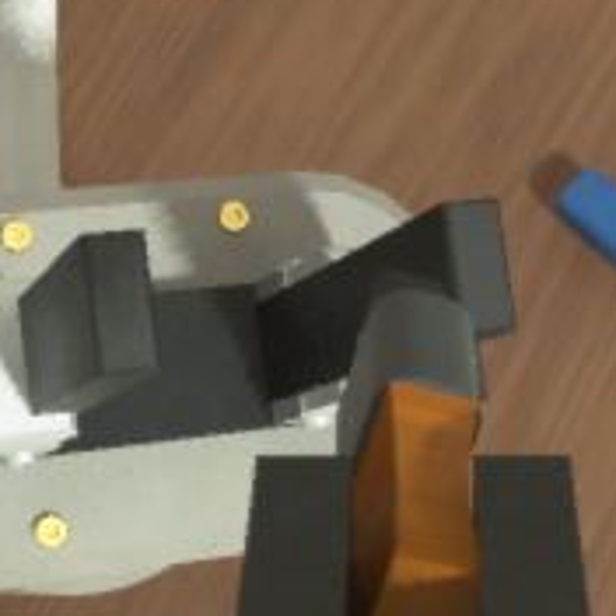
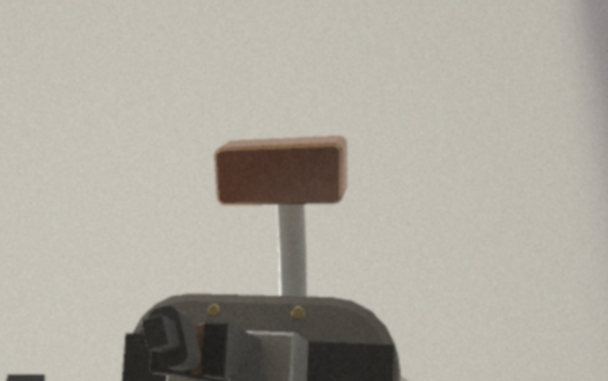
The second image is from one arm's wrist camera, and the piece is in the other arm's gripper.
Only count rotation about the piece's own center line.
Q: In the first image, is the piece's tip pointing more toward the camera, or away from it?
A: away
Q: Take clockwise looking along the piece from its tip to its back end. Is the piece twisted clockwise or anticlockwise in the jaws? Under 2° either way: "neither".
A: anticlockwise
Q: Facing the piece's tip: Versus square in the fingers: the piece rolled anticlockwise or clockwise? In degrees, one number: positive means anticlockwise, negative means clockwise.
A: 17.2
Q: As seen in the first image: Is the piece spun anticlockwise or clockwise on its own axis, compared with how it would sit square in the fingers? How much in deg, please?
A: clockwise, 17.2°
